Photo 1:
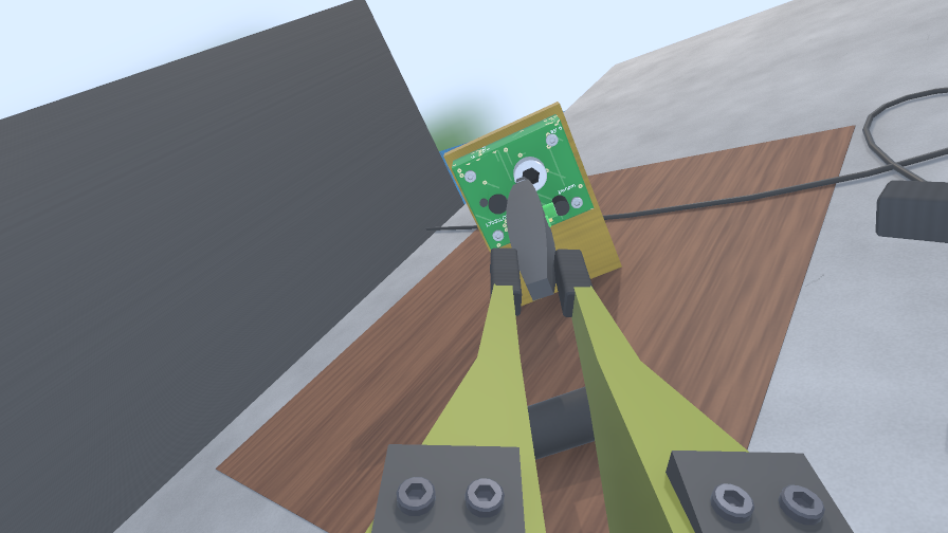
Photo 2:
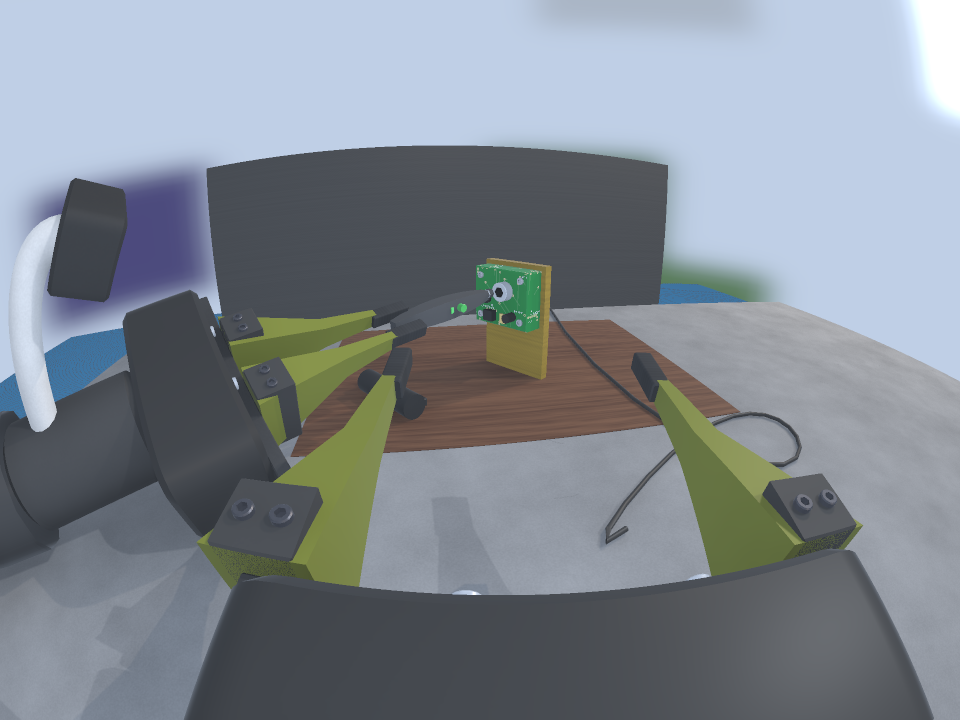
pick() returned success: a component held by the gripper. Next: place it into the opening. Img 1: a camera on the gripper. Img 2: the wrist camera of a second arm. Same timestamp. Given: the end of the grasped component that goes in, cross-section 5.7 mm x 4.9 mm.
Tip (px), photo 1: (522, 183)
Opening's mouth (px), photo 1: (530, 176)
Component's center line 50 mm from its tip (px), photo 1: (533, 247)
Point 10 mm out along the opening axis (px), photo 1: (532, 184)
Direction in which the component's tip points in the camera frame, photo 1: [0.02, -0.50, 0.86]
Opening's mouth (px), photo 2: (498, 292)
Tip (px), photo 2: (491, 292)
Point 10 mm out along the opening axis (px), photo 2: (488, 295)
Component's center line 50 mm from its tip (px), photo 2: (427, 314)
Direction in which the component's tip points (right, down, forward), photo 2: [0.72, -0.35, 0.60]
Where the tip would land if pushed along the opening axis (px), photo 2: (494, 291)
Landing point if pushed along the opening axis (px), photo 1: (521, 180)

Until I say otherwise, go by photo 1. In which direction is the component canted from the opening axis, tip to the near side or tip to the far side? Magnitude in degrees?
Near side, 5.5°

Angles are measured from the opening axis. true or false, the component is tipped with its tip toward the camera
true

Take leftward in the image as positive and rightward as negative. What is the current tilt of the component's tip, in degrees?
-1.8°

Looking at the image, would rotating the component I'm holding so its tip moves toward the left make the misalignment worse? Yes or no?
No

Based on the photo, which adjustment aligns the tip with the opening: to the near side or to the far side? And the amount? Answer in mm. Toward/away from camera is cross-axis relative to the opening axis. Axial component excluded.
Near side, 1 mm
